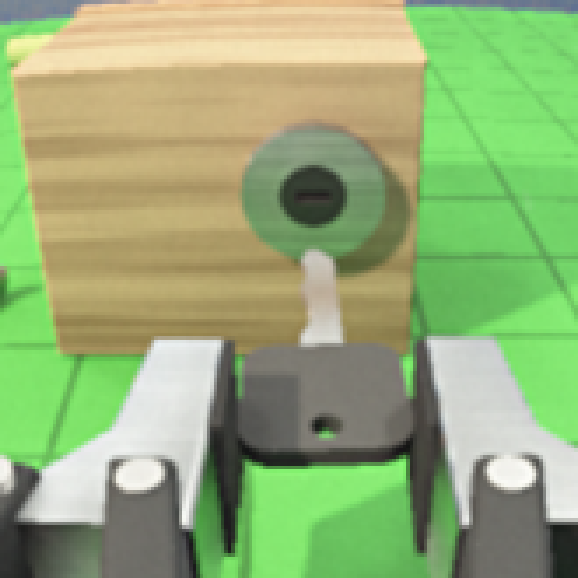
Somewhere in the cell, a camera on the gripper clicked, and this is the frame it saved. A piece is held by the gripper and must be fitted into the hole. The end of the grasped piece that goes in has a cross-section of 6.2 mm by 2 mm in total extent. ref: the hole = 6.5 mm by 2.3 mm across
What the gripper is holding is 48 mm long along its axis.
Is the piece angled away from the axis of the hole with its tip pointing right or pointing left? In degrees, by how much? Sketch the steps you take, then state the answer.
Tip at [313, 256]
30 mm back along its center line: [321, 365]
If it were straight, that would be at [311, 360]
The difference has a component of 9.8 px right
At about 7.48 px/mm, that's 9.8 / 7.48 = 1.3 mm
Its tail end leans asin(1.3 / 30) = 2° that way, so its tip points left
=> 2° left

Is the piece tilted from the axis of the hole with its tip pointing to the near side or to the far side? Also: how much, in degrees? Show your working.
If it were straight, the piece would be seen about 28° from end-on
It's seen about 29° from end-on
Its tail end leans 29 - 28 = 1° to the far side, so its tip points to the near side
=> 1° to the near side

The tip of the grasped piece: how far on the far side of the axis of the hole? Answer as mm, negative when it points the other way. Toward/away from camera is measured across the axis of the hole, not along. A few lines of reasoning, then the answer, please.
Tip at [313, 256], hole at [313, 196]
Gap along the axis ≈ 15.9 mm
Pushed straight in, it lands at [313, 215]
Its miss has a component of 18.7 px to the far side
Scale that way ≈ 5.09 px/mm
Offset = 18.7 / 5.09 = 3.7 mm
=> 3.7
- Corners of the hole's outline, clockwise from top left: [294, 190], [331, 190], [331, 202], [294, 202]
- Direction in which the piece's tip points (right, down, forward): [-0.02, -0.59, 0.80]
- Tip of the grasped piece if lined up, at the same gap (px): [312, 236]
